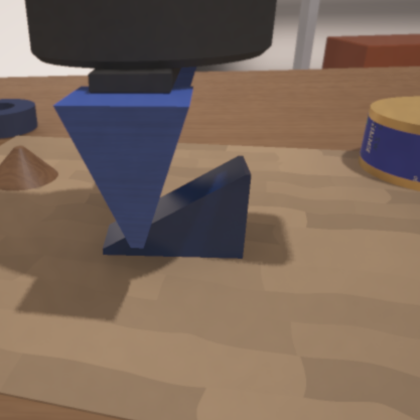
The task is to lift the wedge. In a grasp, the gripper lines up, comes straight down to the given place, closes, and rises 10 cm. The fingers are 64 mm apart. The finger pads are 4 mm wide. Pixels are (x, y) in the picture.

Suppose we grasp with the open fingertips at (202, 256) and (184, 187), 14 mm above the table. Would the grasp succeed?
Yes
